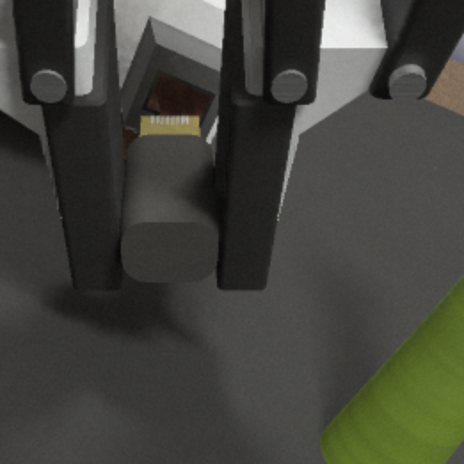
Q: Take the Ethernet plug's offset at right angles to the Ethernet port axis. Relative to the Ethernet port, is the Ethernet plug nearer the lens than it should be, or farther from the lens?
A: Nearer

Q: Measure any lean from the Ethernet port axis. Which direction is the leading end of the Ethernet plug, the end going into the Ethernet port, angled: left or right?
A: right

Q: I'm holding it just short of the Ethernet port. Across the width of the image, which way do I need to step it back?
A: To the right.

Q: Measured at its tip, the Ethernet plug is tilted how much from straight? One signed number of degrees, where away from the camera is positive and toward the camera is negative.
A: +4°

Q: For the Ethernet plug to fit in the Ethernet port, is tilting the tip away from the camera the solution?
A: No

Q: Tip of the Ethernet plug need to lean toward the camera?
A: Yes

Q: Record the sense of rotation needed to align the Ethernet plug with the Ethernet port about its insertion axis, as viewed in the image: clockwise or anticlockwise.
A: clockwise

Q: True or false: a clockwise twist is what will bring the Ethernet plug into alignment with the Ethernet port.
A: True
